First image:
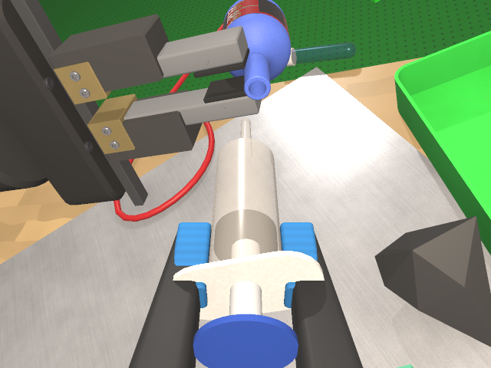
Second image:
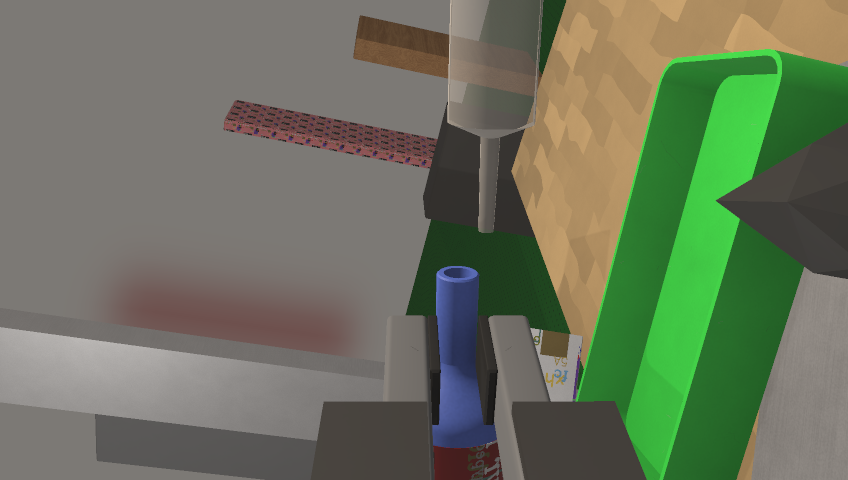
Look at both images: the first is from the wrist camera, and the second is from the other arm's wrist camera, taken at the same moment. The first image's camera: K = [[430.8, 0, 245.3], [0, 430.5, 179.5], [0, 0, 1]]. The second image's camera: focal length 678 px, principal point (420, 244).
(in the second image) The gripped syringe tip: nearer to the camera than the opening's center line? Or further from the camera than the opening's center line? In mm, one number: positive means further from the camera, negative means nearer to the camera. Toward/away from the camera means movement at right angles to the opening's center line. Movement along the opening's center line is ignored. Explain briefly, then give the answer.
The second image: tip at (486, 230), opening at (458, 272)
The first image: tip at (245, 121), opening at (257, 88)
Let g be the gap along the axis, d the offset away from the second image's camera, and s the offset to the right in the second image
s ≈ 6.1 mm
In the second image it looks 9.6 mm out along the axis: 0.93 g + 0.36 d - 0.01 s = 9.6
In the first image it looks -4.9 mm across the axis (right is positive): 0.99 d + 0.12 s = -4.9
Solving: g = 12.6 mm, d = -5.7 mm
=> -5.7
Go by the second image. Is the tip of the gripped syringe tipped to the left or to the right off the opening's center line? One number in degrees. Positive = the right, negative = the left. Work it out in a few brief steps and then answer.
Tip at (486, 230)
30 mm back along its center line: (492, 94)
If it were straight, that would be at (492, 94)
The difference has a component of 0.0 px to the left
At about 4.8 px/mm, that's 0.0 / 4.8 = 0.0 mm
Its rear end leans asin(0.0 / 30) = 0° that way
=> 0
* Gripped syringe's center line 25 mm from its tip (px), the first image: (245, 163)
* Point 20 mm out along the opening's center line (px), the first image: (258, 116)
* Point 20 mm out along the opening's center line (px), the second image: (460, 191)
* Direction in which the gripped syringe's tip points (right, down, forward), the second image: [-0.01, 0.95, 0.33]
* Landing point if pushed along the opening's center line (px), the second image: (483, 282)
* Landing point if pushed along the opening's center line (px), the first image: (245, 104)
